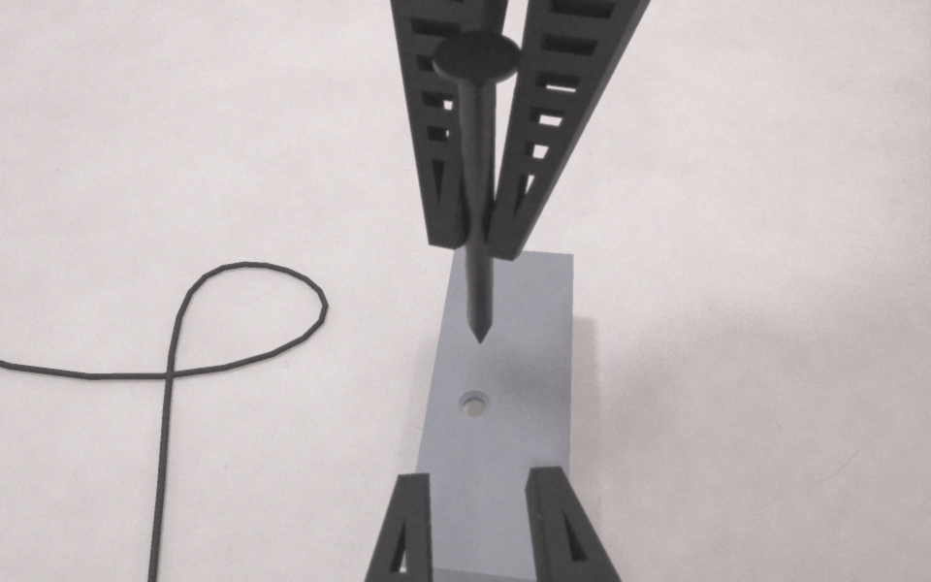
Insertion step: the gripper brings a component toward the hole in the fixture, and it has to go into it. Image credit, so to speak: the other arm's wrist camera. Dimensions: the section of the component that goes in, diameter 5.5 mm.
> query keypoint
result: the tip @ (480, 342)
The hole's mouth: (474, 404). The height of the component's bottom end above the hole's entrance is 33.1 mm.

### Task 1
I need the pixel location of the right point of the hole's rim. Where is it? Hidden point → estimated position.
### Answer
(485, 404)
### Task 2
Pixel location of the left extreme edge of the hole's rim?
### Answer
(463, 404)
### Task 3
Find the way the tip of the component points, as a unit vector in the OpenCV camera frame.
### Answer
[0.03, 0.62, 0.79]
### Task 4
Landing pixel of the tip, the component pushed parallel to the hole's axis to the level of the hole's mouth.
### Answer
(481, 410)
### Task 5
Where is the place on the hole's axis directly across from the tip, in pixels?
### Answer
(472, 335)
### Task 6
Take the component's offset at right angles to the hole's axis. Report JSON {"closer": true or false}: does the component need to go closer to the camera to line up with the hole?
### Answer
{"closer": false}
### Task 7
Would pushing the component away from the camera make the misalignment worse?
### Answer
No
